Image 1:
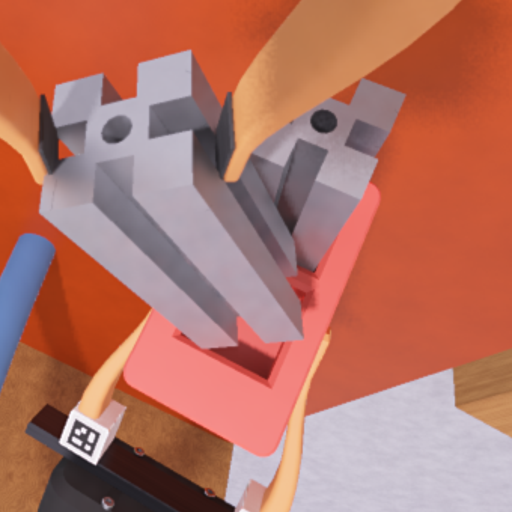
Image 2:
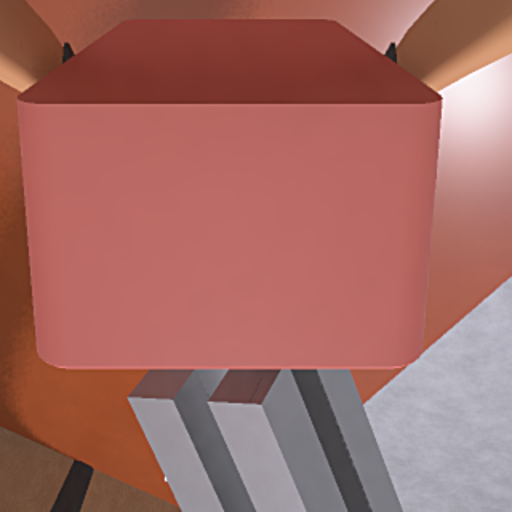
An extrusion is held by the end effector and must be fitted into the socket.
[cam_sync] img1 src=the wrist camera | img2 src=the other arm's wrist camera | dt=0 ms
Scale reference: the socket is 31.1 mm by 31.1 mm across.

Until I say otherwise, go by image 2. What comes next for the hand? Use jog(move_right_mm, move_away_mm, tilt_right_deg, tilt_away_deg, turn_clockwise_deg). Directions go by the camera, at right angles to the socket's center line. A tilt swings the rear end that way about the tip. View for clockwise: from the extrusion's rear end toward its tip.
jog(-0.4, -2.1, -21, 0, 29)
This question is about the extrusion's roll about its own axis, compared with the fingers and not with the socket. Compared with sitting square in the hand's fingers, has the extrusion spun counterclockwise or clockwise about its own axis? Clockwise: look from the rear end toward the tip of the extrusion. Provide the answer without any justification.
Clockwise
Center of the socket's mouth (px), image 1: [243, 312]
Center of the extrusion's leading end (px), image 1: [248, 294]
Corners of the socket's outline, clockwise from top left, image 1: [220, 250], [307, 291], [268, 380], [179, 333]
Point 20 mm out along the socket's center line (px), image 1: [246, 302]
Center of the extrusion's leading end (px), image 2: [227, 345]
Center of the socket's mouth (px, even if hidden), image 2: [225, 251]
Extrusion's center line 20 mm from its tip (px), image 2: [262, 427]
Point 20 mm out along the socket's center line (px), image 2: [225, 347]
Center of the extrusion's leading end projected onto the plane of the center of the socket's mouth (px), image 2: [227, 246]
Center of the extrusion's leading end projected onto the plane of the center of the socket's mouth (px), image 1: [245, 306]
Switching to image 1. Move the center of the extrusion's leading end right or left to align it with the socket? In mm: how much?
1 mm left
